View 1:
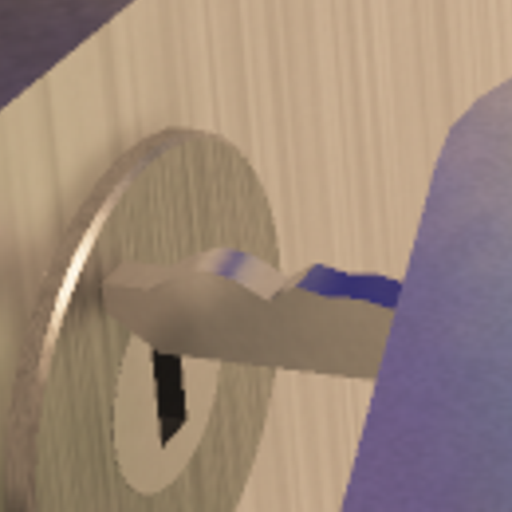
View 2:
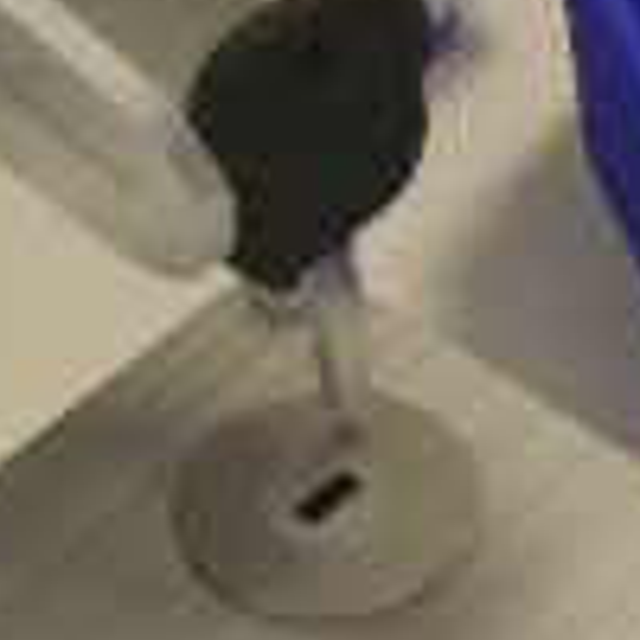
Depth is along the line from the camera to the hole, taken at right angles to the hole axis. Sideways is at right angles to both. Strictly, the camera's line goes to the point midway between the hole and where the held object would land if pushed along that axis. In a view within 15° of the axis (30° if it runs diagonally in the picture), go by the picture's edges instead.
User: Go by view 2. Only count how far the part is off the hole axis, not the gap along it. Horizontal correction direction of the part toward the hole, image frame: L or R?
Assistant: L

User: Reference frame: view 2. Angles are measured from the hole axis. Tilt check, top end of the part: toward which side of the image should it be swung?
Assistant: Left

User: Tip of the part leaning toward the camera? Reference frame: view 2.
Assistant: Yes

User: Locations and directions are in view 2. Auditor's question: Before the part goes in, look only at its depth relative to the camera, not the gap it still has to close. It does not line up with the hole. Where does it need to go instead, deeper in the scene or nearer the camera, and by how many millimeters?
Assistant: Nearer the camera, 9.1 mm
